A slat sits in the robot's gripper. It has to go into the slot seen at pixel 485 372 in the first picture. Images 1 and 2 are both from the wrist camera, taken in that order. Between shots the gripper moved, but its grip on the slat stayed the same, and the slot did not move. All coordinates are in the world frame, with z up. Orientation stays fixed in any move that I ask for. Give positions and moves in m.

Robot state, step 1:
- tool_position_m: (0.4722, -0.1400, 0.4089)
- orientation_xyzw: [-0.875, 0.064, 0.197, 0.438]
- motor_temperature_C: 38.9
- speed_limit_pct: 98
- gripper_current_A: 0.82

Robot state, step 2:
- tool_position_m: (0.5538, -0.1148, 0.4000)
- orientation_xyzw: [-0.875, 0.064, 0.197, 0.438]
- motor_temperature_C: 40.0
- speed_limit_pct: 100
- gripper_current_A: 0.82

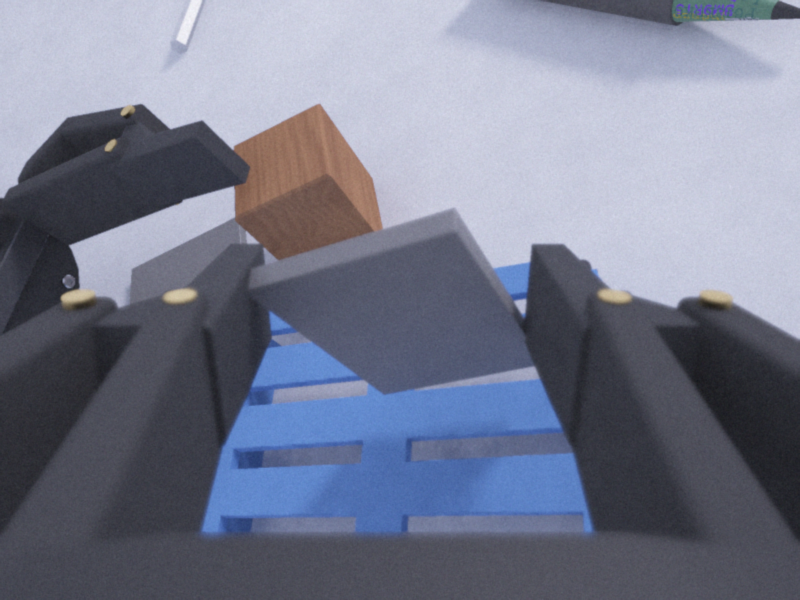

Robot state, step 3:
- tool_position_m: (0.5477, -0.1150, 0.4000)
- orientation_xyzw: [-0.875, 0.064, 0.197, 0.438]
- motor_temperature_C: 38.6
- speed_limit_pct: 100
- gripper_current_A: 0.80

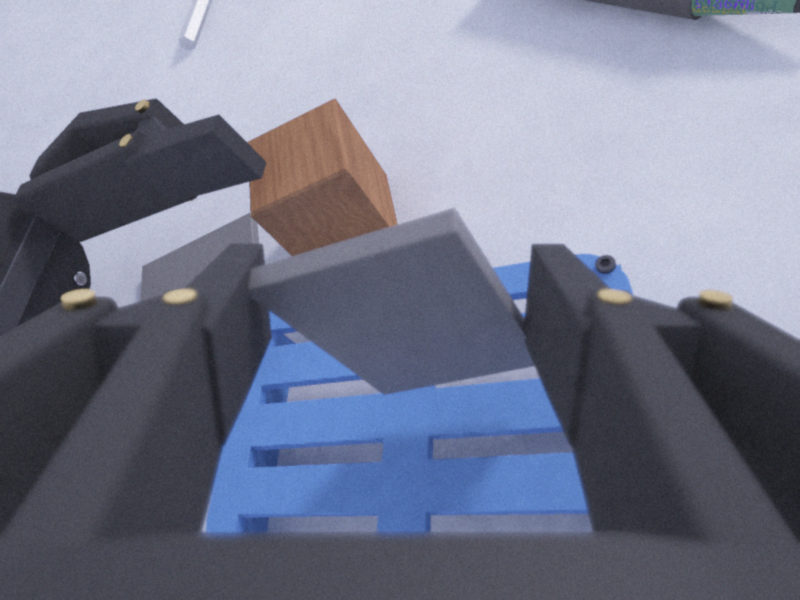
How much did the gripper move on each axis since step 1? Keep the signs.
(0.0755, 0.0250, -0.0089)
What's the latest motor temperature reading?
38.6 C
